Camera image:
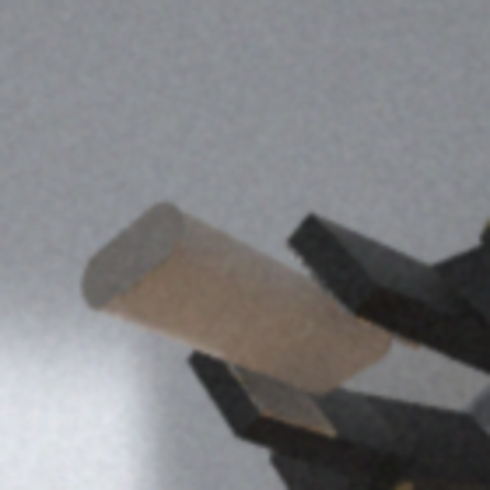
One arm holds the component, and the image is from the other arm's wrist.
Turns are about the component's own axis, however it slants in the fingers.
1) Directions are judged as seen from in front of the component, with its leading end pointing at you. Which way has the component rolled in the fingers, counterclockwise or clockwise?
clockwise

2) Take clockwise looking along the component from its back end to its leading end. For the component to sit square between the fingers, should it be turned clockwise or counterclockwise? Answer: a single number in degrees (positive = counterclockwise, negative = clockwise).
-15
